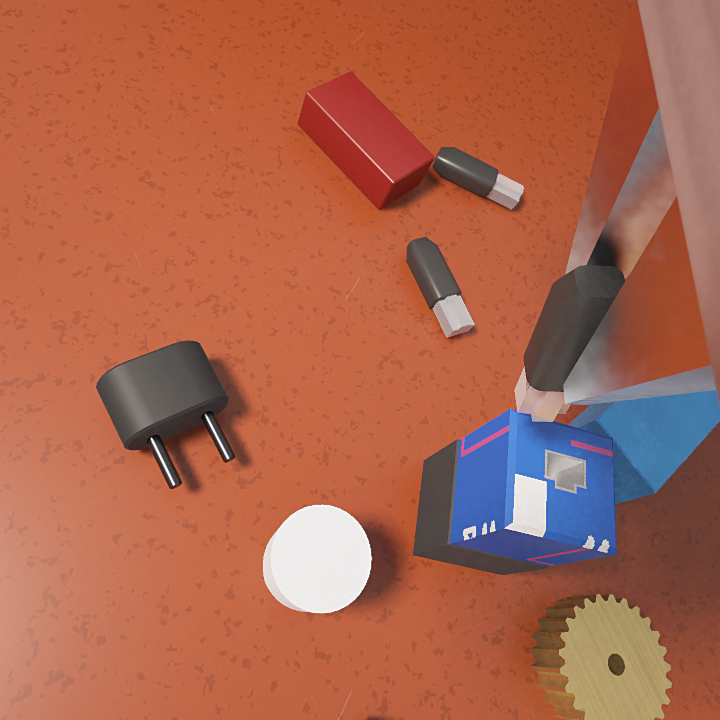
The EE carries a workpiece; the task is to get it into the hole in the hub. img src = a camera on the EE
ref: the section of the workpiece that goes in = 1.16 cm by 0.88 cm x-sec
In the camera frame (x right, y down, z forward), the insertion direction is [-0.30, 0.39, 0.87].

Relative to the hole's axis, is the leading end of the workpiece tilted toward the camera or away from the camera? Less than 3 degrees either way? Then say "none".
Away
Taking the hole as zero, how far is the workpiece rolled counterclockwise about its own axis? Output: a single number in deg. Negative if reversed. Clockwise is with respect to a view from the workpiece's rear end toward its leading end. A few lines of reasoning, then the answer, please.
Across its leading end, its midline runs from x=515, y=401 to x=562, y=402
Matched to the hole, that would run from x=515, y=399 to x=562, y=405
So it's rolled about 7° counterclockwise
Answer: 7
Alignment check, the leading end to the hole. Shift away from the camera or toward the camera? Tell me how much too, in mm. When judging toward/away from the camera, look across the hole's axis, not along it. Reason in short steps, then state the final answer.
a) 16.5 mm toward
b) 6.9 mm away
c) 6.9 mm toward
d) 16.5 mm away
Leading end at x=539, y=402, hole at x=565, y=469
Gap along the axis ≈ 24.4 mm
Pushed straight in, it lands at x=491, y=430
Its miss has a component of 47.1 px toward the camera
Scale that way ≈ 2.86 px/mm
Offset = 47.1 / 2.86 = 16.5 mm
Answer: d
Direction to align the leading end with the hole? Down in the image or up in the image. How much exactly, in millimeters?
18.5 mm down
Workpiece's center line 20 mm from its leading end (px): x=561, y=358
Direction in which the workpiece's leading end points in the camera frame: [0.01, 0.55, 0.84]
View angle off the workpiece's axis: 33 degrees
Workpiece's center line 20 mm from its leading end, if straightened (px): x=589, y=372
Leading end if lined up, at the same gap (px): x=623, y=446
